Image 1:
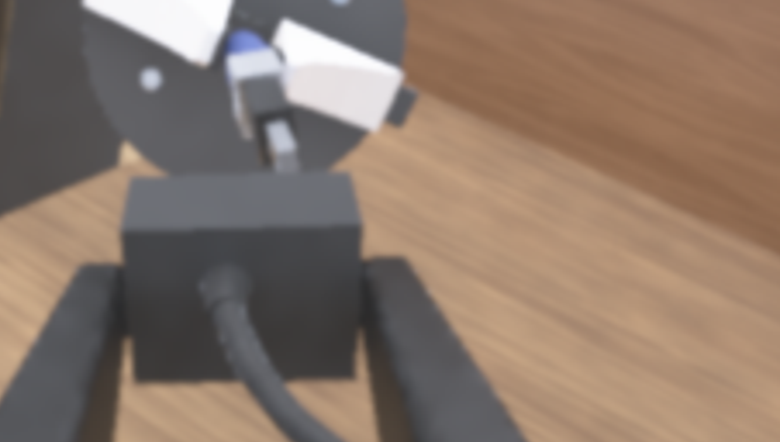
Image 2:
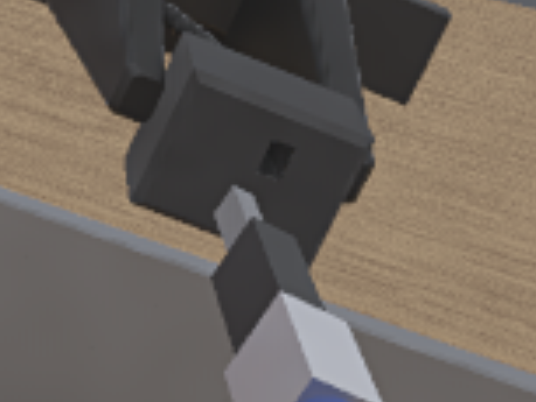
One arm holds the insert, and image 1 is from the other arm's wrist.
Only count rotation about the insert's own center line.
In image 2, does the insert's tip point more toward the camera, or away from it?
Away

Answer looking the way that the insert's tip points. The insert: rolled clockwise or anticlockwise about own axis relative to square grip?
Clockwise

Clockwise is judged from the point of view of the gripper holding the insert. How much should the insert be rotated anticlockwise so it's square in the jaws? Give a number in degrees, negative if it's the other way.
32
